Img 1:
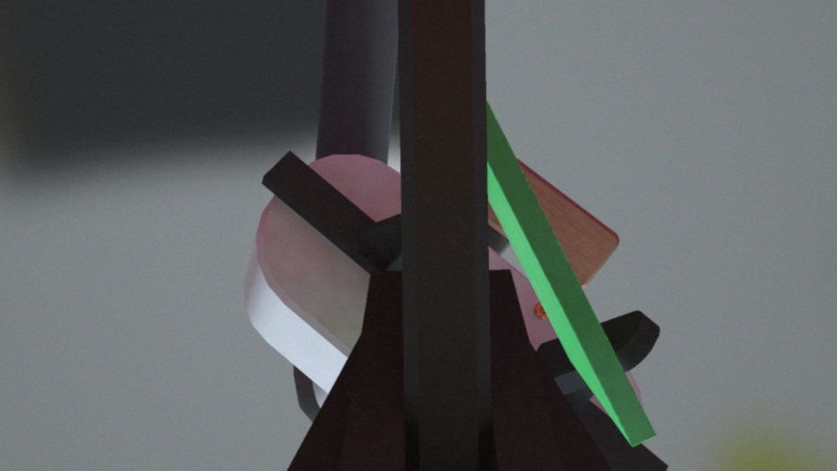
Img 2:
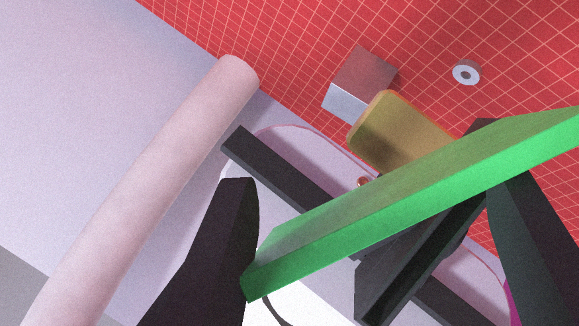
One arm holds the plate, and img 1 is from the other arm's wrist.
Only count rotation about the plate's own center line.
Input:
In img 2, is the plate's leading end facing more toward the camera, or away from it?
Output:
Away
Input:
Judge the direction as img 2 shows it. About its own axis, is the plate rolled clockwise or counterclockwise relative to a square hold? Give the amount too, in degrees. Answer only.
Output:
23° counterclockwise
